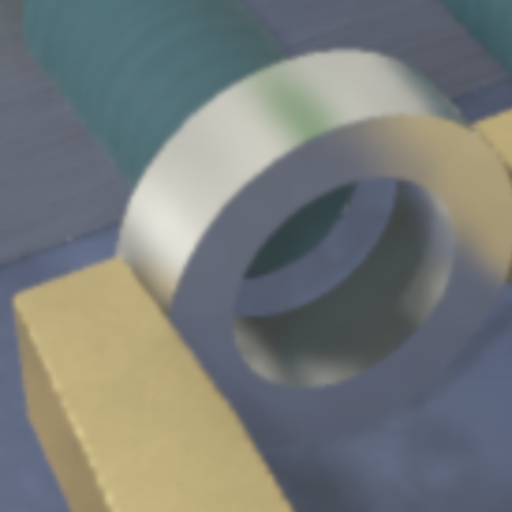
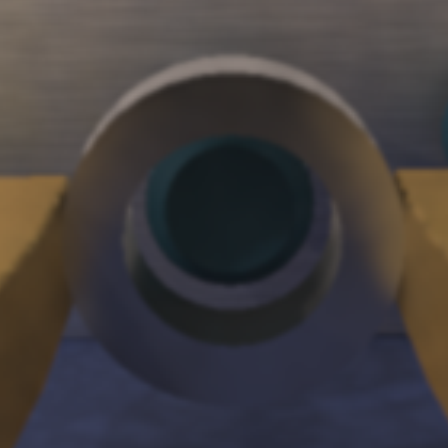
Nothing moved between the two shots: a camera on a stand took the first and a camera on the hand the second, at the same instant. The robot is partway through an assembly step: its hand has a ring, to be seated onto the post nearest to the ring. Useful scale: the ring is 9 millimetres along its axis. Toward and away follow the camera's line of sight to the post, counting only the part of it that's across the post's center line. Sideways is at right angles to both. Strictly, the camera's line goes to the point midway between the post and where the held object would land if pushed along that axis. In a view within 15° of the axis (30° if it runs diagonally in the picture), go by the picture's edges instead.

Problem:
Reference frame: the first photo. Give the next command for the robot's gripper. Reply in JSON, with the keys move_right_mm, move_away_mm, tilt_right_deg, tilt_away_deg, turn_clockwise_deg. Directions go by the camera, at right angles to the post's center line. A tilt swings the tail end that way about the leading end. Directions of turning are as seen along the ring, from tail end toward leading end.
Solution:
{"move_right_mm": -0.3, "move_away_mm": 0.1, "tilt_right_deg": 0, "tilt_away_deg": 0, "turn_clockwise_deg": 0}
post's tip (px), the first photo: [278, 206]
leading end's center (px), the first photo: [290, 215]
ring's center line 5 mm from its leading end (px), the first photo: [320, 252]
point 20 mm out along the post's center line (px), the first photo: [402, 359]
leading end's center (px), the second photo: [231, 212]
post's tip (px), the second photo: [229, 209]
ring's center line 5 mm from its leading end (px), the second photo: [231, 227]
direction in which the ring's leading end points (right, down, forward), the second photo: [0.03, -0.11, 0.99]
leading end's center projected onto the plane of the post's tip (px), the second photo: [231, 207]
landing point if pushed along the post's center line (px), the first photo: [280, 203]
